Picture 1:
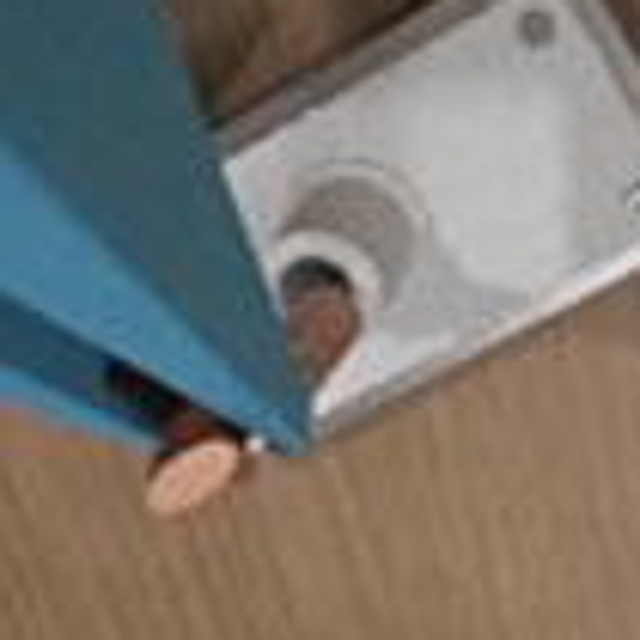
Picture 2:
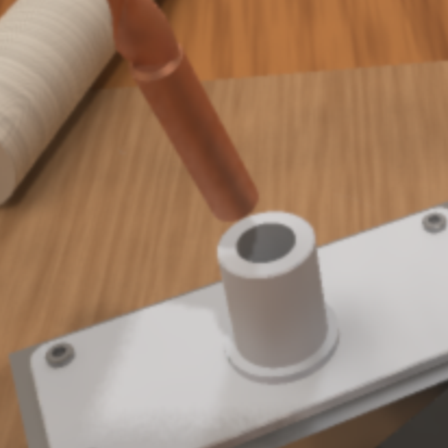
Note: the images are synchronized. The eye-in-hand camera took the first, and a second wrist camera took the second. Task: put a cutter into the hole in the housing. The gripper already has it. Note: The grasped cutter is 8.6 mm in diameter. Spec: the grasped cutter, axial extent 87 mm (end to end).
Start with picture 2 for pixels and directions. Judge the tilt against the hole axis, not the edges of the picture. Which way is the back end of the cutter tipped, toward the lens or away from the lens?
Toward the lens
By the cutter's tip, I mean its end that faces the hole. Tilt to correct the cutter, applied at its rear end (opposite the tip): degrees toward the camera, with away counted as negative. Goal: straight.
-11°
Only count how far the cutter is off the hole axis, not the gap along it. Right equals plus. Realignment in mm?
3.8 mm
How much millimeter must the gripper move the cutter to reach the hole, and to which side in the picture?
3.8 mm to the right
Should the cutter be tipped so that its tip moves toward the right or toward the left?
Its tip should move toward the left.
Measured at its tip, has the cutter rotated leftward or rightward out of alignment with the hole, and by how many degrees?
Rightward, 12°
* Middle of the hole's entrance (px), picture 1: (316, 294)
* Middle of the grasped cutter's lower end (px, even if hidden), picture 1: (329, 319)
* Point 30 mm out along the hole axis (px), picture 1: (255, 390)
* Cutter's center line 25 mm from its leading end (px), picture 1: (301, 351)
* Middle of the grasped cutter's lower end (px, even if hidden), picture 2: (236, 204)
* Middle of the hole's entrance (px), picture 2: (266, 242)
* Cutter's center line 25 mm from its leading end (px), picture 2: (186, 114)
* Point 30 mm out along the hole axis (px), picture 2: (242, 106)
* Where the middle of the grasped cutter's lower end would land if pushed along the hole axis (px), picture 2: (244, 243)
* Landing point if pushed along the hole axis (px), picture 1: (345, 292)
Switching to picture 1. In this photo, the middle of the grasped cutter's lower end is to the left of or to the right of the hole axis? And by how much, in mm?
3.9 mm right
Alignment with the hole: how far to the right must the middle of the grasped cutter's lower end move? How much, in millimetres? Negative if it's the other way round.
-3.9
